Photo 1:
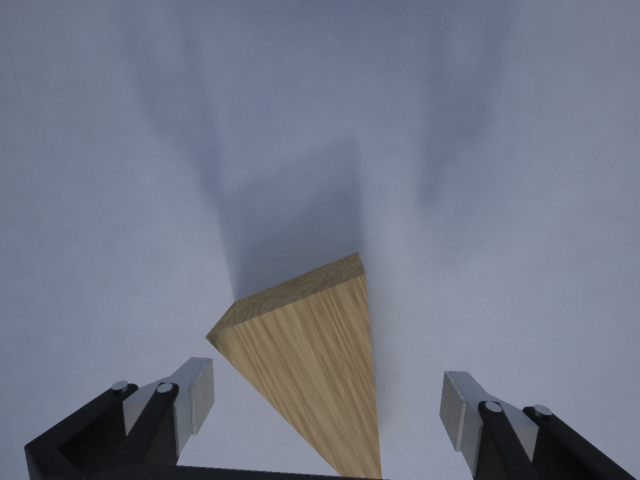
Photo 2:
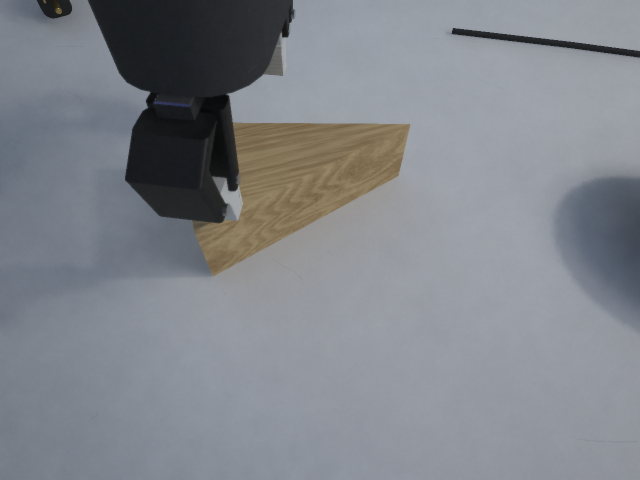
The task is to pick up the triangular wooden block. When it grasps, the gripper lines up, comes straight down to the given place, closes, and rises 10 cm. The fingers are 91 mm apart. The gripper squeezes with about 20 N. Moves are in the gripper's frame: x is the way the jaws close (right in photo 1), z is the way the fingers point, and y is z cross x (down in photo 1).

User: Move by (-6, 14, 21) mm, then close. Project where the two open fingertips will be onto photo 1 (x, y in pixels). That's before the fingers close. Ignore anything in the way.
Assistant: (219, 376) and (408, 387)

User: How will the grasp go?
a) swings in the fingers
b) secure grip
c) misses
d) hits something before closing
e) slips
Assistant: b
